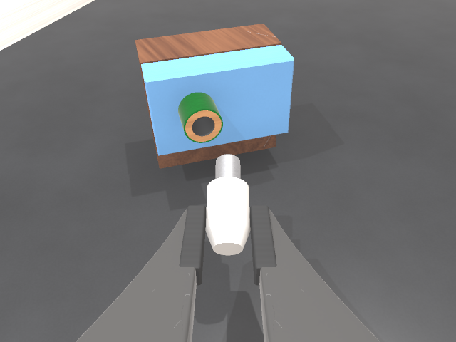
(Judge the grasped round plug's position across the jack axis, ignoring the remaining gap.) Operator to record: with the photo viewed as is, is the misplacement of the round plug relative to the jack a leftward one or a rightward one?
Rightward
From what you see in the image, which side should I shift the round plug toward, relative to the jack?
The left
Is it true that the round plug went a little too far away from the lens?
Yes
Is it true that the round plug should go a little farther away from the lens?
No
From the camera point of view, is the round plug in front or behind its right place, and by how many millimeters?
Behind, 1.9 mm
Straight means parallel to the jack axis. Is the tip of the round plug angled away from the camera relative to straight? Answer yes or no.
no
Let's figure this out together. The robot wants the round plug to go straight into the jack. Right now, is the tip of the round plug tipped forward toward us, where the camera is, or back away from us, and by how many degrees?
Forward toward us, 10 degrees.
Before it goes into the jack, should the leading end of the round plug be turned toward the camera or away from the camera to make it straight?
away
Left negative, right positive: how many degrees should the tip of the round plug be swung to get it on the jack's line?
-18°
